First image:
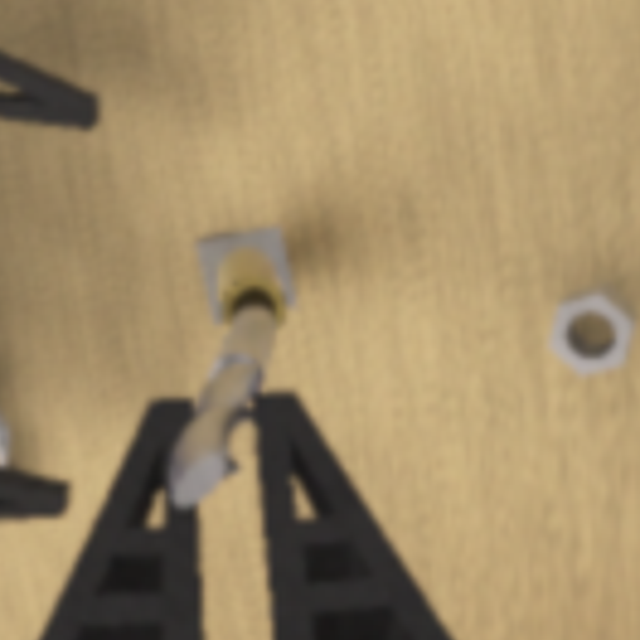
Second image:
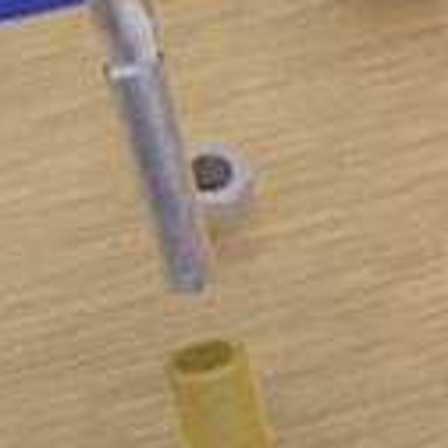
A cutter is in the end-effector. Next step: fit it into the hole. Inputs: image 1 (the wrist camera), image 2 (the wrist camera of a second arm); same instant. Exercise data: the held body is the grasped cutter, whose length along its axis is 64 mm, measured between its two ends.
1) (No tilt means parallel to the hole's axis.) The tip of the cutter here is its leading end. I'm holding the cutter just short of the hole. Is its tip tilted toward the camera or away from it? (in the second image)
Away from the camera.

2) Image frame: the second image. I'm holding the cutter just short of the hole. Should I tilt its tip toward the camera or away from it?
Toward the camera.

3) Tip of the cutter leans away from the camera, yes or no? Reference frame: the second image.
Yes
